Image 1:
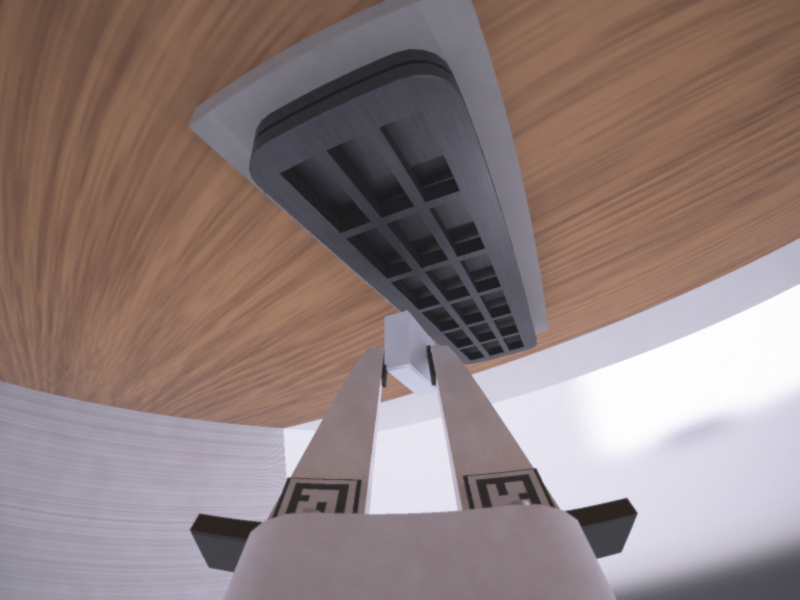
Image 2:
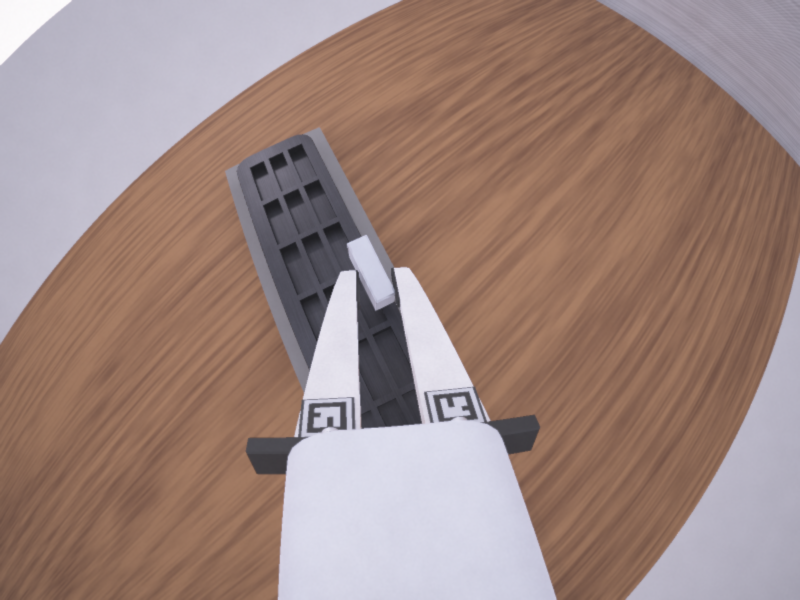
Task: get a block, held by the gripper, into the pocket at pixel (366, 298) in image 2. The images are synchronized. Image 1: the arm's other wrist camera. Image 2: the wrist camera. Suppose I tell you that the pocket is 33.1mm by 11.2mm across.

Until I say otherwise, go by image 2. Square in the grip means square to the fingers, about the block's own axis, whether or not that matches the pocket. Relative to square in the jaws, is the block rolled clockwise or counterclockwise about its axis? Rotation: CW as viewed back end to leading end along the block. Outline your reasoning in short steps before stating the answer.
Across its leading end, its midline runs from [363, 283] to [378, 276]
Square in the fingers, that would run from [363, 280] to [379, 279]
So it's rolled about 22° counterclockwise
Answer: Counterclockwise

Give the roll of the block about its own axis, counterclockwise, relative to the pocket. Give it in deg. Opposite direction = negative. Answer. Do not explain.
+1

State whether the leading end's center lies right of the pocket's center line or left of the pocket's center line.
Right

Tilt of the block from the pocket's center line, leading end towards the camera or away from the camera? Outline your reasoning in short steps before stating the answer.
If it were straight, the block would be seen about 22° from end-on
It's seen about 13° from end-on
Its back end leans 22 - 13 = 9° towards the camera, so its leading end points away from the camera
Answer: Away

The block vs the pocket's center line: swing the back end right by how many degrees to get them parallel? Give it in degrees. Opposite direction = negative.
-3

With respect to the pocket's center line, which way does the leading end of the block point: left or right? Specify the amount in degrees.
3 deg left

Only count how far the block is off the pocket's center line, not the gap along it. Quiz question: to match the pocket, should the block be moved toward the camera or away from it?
Toward it

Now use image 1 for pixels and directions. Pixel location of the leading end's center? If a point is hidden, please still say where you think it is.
[411, 329]

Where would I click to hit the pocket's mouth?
[417, 293]

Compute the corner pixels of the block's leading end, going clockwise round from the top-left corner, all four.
[387, 315], [406, 310], [432, 341], [415, 345]

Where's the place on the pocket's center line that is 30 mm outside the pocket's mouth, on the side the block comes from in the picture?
[427, 359]

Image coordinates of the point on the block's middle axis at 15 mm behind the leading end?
[412, 360]

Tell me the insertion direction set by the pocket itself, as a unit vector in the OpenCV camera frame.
[-0.12, -0.89, 0.43]

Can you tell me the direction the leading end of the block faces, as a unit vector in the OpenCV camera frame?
[-0.03, -0.83, 0.56]

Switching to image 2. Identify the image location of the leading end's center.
[371, 279]

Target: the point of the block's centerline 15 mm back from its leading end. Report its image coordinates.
[371, 272]

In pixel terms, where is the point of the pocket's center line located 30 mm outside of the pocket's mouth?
[359, 280]

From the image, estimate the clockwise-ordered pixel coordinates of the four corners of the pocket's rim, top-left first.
[345, 278], [363, 270], [387, 320], [369, 329]

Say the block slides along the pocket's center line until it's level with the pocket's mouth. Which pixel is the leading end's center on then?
[373, 288]

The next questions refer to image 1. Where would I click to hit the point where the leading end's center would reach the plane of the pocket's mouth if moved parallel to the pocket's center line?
[407, 300]

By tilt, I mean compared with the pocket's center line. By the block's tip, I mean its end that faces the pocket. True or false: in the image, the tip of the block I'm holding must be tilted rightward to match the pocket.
False
